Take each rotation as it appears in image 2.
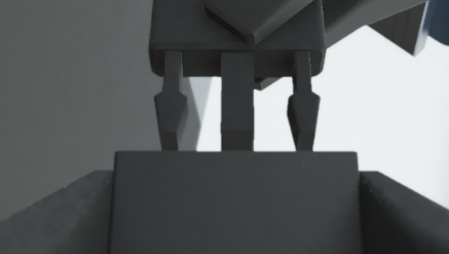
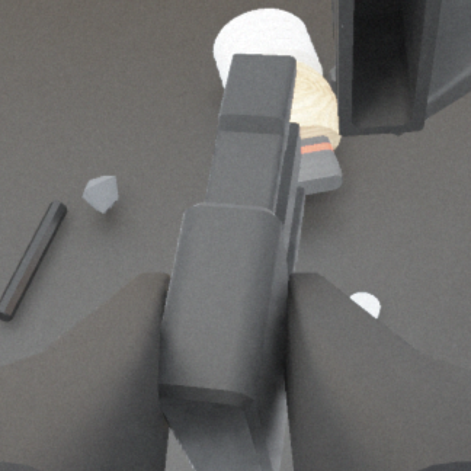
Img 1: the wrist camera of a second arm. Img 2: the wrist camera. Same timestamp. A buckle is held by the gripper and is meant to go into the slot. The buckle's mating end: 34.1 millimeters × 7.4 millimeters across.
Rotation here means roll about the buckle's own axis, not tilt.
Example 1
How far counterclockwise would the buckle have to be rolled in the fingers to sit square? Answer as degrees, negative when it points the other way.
-6
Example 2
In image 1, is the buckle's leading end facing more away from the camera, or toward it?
toward
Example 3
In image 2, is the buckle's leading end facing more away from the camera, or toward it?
away
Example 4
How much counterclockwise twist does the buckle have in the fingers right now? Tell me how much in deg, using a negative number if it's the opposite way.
6
